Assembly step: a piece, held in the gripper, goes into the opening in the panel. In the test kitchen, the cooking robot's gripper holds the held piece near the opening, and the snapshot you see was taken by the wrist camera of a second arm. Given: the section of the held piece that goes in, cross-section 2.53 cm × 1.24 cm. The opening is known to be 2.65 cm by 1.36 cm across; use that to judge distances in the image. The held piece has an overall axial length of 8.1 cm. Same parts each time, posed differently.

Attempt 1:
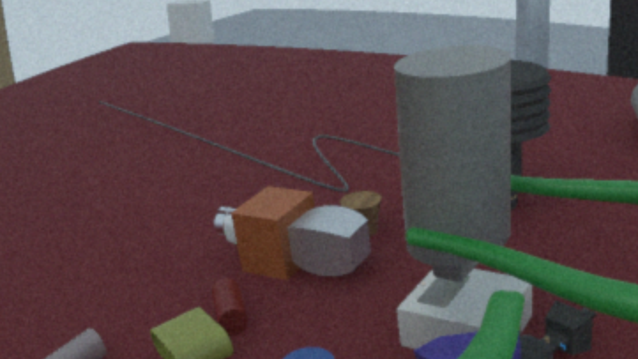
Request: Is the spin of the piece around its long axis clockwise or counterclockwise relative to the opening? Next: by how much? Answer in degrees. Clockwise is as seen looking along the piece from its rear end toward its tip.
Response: 2° clockwise

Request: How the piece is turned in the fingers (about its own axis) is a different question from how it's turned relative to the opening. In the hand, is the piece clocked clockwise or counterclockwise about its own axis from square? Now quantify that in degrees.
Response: 0°

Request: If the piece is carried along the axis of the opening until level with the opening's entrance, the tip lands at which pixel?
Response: [462, 300]

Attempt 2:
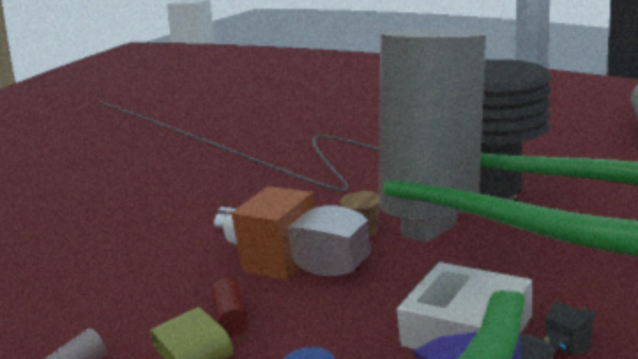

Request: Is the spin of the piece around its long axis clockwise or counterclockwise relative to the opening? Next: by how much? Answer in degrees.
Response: 6° clockwise

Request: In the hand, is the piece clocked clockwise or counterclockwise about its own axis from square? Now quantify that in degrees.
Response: 7° clockwise

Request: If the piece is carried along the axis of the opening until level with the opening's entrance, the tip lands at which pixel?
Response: [432, 272]

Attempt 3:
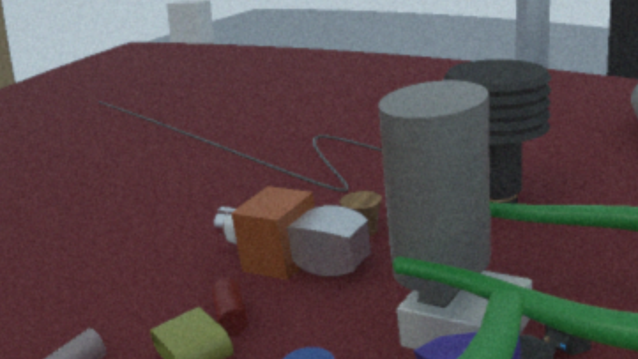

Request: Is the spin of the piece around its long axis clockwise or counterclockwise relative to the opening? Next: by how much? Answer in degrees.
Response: 0°

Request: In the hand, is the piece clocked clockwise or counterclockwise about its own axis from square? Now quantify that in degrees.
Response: 0°

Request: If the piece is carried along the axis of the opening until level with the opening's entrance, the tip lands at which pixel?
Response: [444, 288]

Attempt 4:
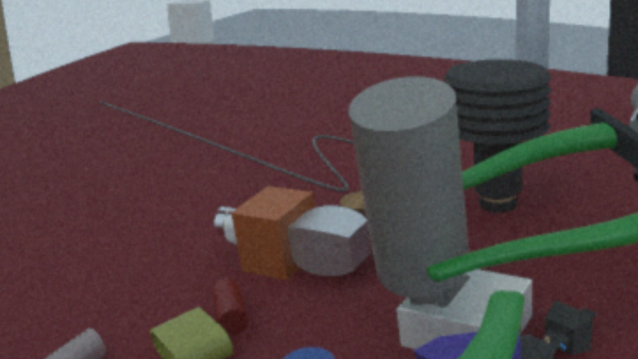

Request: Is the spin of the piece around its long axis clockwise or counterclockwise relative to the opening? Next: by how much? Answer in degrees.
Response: 24° counterclockwise

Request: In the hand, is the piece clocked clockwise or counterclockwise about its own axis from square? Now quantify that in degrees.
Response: 23° clockwise

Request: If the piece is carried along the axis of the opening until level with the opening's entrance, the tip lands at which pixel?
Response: [427, 291]

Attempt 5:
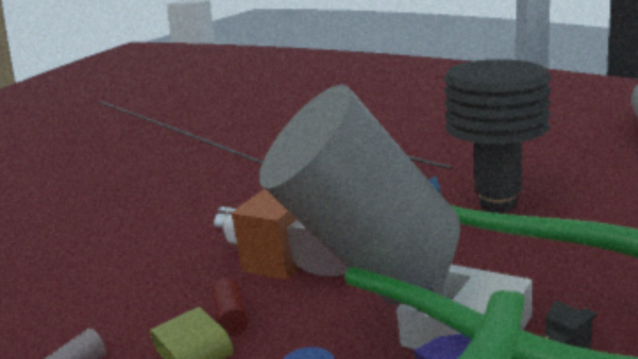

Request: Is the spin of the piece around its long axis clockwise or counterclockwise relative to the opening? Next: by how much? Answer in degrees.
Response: 0°

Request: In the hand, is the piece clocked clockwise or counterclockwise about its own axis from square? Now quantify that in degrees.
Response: 5° clockwise

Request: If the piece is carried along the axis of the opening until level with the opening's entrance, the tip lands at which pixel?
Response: [438, 294]

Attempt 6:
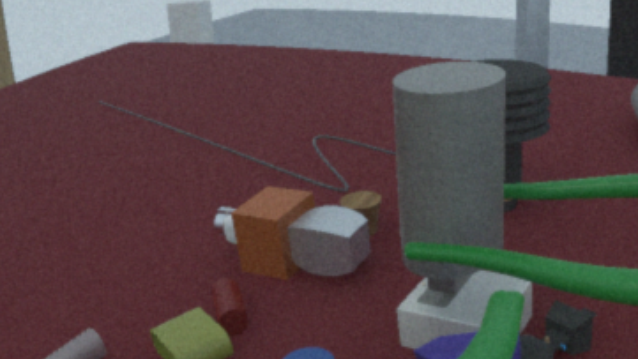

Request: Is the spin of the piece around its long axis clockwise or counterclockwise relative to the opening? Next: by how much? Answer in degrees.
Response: 1° counterclockwise

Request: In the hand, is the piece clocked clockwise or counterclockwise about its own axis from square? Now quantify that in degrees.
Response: 0°

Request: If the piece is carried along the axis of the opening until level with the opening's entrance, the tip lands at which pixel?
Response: [455, 298]

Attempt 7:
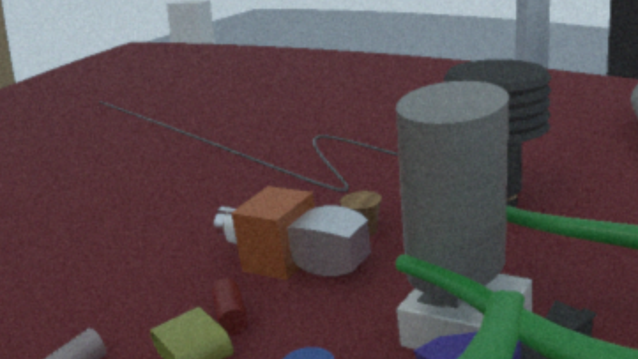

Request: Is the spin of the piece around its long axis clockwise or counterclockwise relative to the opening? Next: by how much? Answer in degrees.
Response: 2° clockwise

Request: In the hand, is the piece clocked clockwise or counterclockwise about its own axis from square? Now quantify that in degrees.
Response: 11° counterclockwise

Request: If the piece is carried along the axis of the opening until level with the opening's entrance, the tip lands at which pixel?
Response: [457, 291]

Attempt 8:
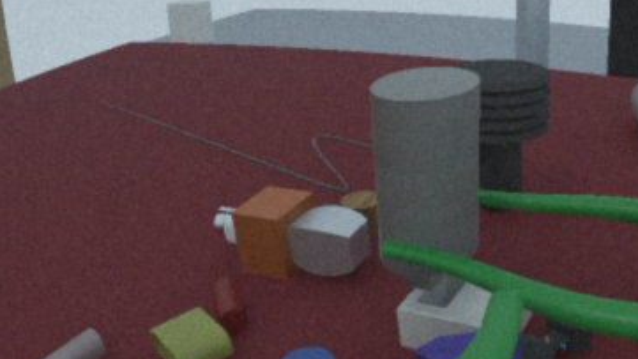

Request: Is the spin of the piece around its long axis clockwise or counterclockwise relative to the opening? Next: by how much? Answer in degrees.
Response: 0°

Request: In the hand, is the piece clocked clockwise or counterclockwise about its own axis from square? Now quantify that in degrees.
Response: 0°

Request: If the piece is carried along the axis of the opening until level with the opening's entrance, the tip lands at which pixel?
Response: [432, 285]
